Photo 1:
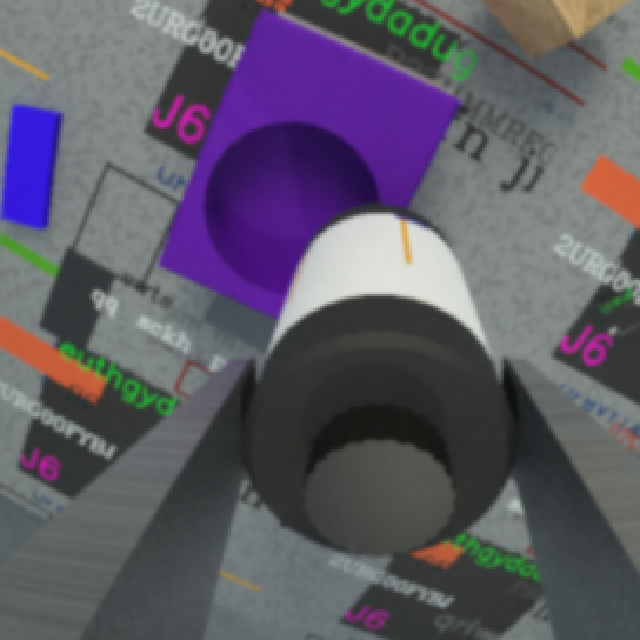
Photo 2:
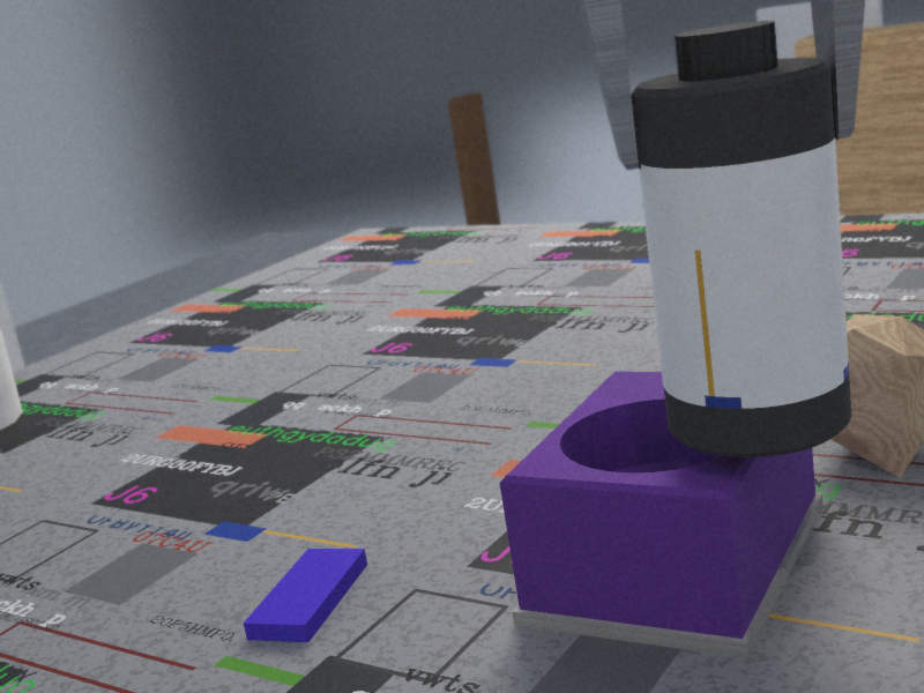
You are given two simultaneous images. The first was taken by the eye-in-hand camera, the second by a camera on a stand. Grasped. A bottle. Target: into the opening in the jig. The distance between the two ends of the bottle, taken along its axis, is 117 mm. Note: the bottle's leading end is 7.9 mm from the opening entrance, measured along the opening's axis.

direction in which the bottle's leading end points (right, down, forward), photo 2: [0.15, 0.94, 0.29]
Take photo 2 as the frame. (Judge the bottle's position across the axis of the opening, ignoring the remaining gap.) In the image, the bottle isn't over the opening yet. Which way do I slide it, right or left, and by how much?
Left, 32.2 mm
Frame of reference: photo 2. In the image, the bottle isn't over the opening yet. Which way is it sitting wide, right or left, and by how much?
Right, 32.2 mm
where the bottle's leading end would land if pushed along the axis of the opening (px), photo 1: [378, 272]
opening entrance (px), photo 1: [290, 211]
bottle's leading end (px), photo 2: [758, 423]
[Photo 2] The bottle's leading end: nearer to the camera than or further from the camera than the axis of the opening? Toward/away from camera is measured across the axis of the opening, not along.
nearer
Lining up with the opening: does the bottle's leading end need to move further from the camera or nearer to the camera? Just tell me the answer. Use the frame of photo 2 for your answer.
further
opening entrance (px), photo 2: [653, 433]
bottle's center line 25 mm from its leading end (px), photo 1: [378, 308]
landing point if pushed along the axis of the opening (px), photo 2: [760, 447]
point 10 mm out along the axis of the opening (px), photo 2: [650, 404]
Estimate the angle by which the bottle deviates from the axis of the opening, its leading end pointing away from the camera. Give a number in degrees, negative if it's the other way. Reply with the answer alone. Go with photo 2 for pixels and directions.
0.0
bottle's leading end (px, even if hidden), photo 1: [378, 280]
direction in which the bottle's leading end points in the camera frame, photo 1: [0.00, -0.32, 0.95]
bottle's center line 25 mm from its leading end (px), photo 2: [751, 345]
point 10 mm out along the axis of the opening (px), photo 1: [286, 218]
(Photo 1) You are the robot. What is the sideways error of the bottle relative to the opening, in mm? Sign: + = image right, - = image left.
+34.2 mm
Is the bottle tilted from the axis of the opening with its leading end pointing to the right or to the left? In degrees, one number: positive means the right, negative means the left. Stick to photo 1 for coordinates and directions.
0.0
